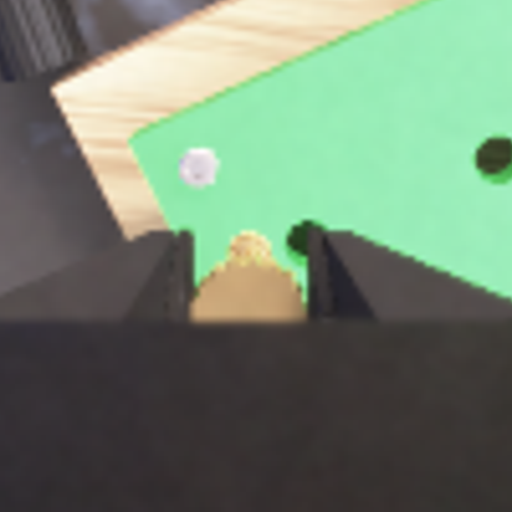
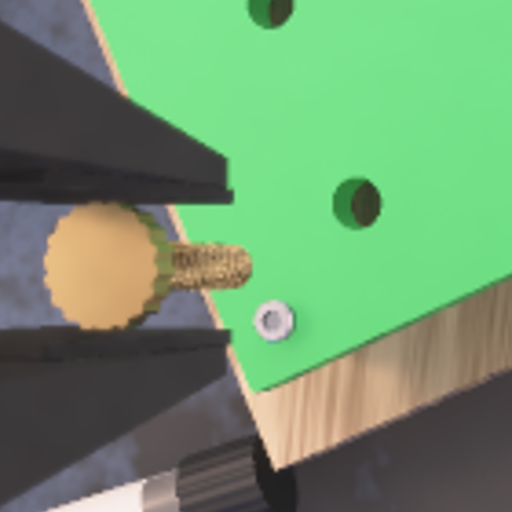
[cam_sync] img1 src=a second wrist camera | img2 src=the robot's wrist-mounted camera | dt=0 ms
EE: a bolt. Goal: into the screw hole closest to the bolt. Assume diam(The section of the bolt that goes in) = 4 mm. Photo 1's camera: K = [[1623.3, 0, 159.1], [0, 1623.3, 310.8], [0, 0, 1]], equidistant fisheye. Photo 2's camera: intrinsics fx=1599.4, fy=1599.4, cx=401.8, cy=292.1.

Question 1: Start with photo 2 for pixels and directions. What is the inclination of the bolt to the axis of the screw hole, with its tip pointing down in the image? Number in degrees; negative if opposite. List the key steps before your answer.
Tip at (233, 267)
20 mm back along its center line: (113, 266)
If it were straight, that would be at (116, 268)
The difference has a component of 2.3 px up in the image
At about 13.5 px/mm, that's 2.3 / 13.5 = 0.2 mm
Its rear end leans asin(0.2 / 20) = 1° that way, so its tip points down in the image
=> 1
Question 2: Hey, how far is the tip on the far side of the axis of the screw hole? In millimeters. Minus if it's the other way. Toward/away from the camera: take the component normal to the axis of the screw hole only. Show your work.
Photo 2: tip at (233, 267), screw hole at (356, 203)
Photo 1: tip at (249, 252), screw hole at (308, 244)
Let g be the gap along the axis, d the offset away from photo 2's camera, and s the offset downward in photo 2
s ≈ 6.1 mm
In photo 2 it looks 10.1 mm out along the axis: 0.36 g + 0.93 d - 0.05 s = 10.1
In photo 1 it looks 0.2 mm out along the axis: 0.25 g - 0.96 d - 0.14 s = 0.2
Solving: g = 19.0 mm, d = 3.8 mm
=> 3.8
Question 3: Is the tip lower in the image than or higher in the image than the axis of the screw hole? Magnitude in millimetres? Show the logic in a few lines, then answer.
Tip at (233, 267), screw hole at (356, 203)
Gap along the axis ≈ 18.8 mm
Pushed straight in, it lands at (316, 265)
Its miss has a component of 63.8 px down in the image
Scale that way ≈ 10.38 px/mm
Offset = 63.8 / 10.38 = 6.1 mm
=> lower, 6.1 mm
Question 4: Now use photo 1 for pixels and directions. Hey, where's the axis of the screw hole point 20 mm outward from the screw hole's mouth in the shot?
(314, 299)
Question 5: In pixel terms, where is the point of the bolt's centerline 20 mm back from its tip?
(249, 313)
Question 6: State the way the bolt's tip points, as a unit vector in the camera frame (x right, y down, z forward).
[0.05, -0.28, 0.96]
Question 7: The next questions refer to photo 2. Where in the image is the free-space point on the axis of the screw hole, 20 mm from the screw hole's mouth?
(271, 196)
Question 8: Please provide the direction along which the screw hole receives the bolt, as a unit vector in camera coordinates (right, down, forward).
[0.33, -0.02, 0.94]
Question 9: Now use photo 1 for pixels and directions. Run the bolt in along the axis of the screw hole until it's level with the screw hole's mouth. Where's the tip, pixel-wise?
(251, 206)
